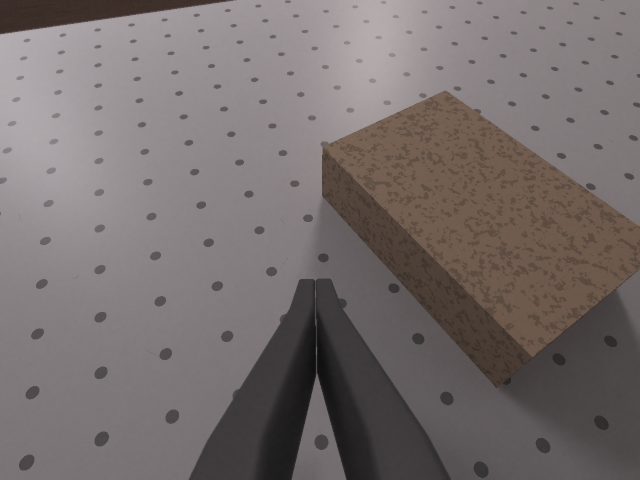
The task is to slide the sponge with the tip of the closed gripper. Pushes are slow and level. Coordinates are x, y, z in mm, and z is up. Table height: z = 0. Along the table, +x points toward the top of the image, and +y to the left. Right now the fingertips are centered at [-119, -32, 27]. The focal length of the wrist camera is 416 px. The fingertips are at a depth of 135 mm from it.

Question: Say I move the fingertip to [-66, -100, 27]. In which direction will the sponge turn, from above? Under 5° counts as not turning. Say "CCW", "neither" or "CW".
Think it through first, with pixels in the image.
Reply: The push goes from [315, 311] to [486, 191].
In the image, it goes mostly right.
The center of mass is at [467, 216]. Projected to the push's height, it's at [475, 198].
The push's line passes through the center of mass.
Pushing right, through the center of mass, slides it with almost no turn.
Answer: neither

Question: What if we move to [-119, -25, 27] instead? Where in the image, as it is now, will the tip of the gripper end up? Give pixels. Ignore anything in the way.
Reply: [294, 311]
